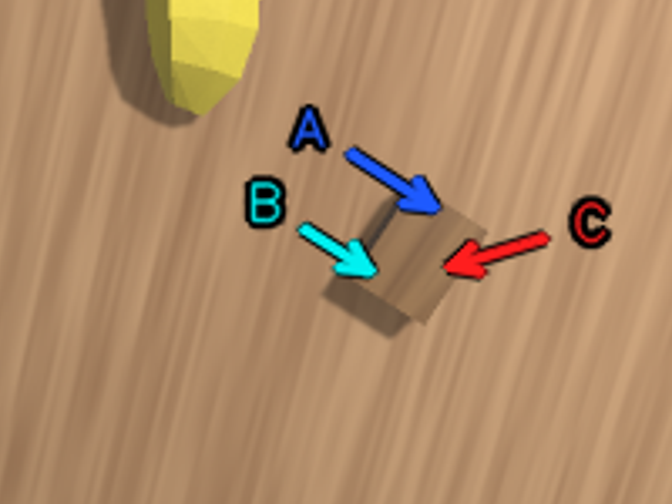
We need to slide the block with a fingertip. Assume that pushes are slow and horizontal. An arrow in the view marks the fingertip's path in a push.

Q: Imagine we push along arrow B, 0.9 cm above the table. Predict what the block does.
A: It slides, and turns counterclockwise by about 15° (seen from above).
